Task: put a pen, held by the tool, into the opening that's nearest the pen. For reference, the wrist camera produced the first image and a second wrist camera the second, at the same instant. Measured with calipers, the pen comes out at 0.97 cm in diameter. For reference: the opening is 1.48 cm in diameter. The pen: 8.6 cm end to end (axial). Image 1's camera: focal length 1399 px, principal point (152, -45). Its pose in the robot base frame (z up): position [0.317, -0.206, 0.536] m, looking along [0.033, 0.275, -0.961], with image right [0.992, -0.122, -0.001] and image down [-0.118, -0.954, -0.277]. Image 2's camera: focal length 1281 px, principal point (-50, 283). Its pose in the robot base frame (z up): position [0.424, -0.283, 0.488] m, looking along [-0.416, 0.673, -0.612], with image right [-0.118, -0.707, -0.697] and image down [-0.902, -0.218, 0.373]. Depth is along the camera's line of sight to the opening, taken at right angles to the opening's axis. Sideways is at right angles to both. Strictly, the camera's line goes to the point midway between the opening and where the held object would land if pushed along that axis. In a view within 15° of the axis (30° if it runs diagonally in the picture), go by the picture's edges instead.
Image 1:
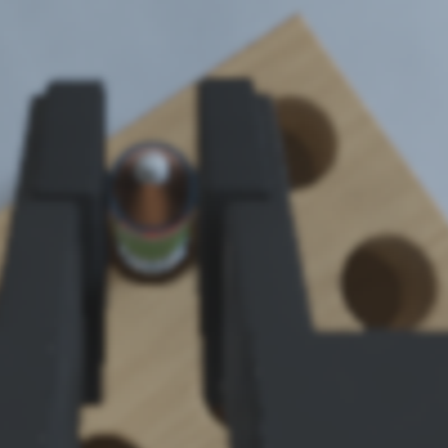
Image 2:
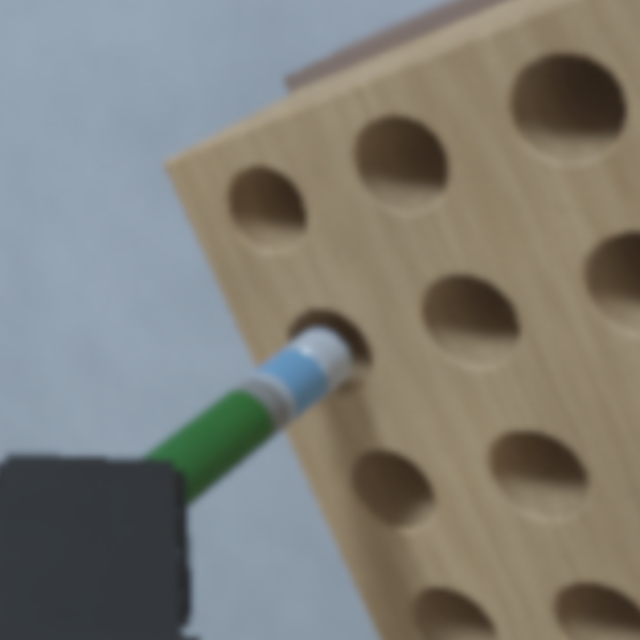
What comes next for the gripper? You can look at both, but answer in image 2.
It's lined up and straight, so slide it straight in.
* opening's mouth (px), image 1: (151, 237)
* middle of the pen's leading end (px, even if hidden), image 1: (152, 239)
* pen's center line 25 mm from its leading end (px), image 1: (151, 223)
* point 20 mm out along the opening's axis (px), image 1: (151, 225)
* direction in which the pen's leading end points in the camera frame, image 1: [0.00, 0.28, 0.96]
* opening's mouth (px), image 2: (329, 351)
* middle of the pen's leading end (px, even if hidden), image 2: (327, 354)
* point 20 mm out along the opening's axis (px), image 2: (262, 403)
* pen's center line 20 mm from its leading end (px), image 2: (260, 407)
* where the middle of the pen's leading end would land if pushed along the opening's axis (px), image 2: (330, 351)
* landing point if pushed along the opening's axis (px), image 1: (152, 239)
